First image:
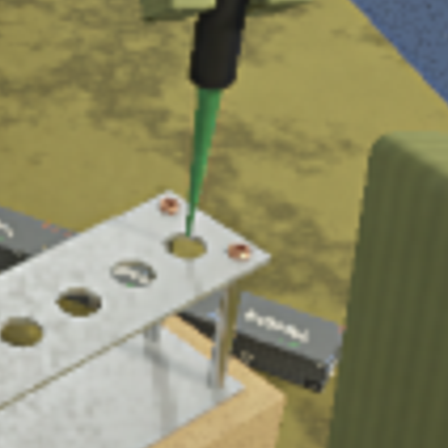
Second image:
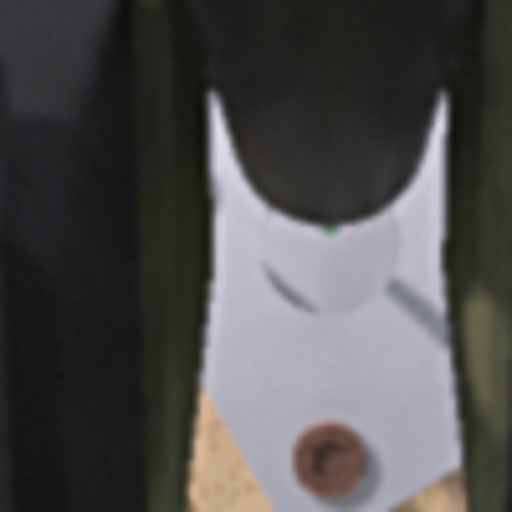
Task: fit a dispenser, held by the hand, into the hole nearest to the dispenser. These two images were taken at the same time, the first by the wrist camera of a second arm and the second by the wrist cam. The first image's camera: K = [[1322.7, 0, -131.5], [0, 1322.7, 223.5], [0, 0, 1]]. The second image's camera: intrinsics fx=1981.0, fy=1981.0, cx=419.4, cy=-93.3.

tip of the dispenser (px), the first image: (187, 235)
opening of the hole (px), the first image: (185, 246)
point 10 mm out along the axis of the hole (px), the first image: (190, 214)
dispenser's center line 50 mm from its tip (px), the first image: (213, 63)
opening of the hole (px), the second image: (330, 243)
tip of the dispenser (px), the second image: (330, 228)
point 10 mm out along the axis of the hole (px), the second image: (330, 228)
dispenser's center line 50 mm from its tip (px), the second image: (330, 115)
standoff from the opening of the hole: 0.4 cm
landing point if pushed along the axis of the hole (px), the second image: (330, 233)
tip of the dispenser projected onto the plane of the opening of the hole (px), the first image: (186, 247)
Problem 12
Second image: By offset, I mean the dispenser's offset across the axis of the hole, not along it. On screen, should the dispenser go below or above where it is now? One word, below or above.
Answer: below
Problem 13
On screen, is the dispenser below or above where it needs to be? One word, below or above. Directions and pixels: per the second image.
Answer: above
